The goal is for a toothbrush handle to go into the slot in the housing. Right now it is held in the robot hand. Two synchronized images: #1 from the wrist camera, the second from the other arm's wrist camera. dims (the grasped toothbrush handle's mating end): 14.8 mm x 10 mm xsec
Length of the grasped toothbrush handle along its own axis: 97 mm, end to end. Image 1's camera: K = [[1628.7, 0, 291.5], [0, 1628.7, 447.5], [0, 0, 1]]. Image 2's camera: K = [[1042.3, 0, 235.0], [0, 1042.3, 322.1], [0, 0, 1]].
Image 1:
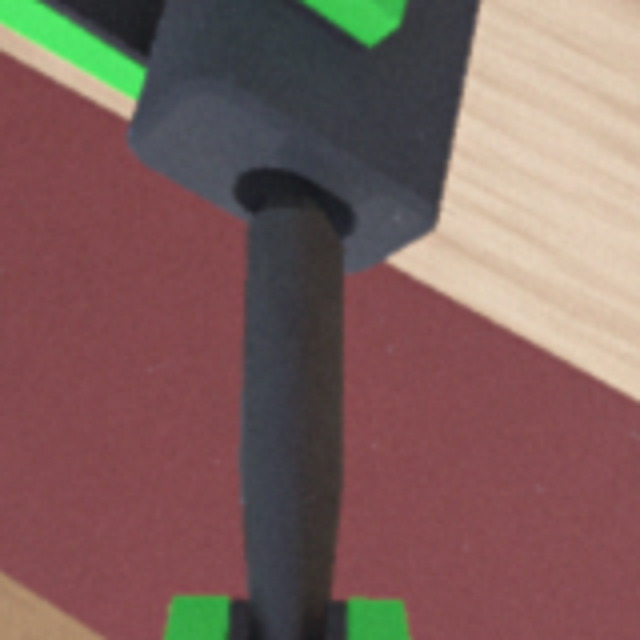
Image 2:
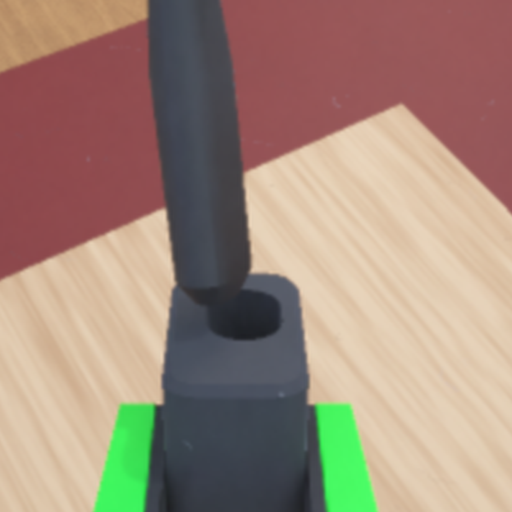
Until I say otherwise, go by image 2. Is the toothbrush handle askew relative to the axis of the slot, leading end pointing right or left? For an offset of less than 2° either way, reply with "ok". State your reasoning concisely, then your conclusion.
Leading end at (216, 296)
30 mm back along its center line: (195, 109)
If it were straight, that would be at (214, 115)
The difference has a component of 19.6 px left
At about 6.73 px/mm, that's 19.6 / 6.73 = 2.9 mm
Its rear end leans asin(2.9 / 30) = 6° that way, so its leading end points right
Final answer: right

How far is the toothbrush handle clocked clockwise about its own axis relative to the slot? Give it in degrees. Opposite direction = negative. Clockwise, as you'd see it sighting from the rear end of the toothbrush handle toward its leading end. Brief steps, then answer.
Across its leading end, its midline runs from (200, 294) to (232, 297)
Matched to the slot, that would run from (198, 297) to (235, 294)
So it's rolled about 29° clockwise
Final answer: +29

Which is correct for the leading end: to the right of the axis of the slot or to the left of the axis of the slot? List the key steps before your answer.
Leading end at (216, 296), slot at (244, 313)
Gap along the axis ≈ 4.3 mm
Pushed straight in, it lands at (216, 319)
Its miss has a component of 27.1 px left
Scale that way ≈ 6.11 px/mm
Offset = 27.1 / 6.11 = 4.4 mm
Final answer: left

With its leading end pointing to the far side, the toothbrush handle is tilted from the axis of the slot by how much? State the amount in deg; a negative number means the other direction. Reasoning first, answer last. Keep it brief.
If it were straight, the toothbrush handle would be seen about 62° from end-on
It's seen about 71° from end-on
Its rear end leans 71 - 62 = 9° to the far side, so its leading end points to the near side
Final answer: -9
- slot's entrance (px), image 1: (295, 206)
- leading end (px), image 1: (296, 213)
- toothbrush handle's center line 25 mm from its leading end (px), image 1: (293, 391)
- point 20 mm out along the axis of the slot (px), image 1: (262, 339)
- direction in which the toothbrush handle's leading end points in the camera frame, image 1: [0.02, -0.90, 0.44]
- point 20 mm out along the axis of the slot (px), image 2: (244, 201)
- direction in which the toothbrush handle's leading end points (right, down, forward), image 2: [0.10, 0.93, 0.35]
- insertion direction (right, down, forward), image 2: [0.00, 0.87, 0.49]
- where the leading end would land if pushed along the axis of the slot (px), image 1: (303, 186)
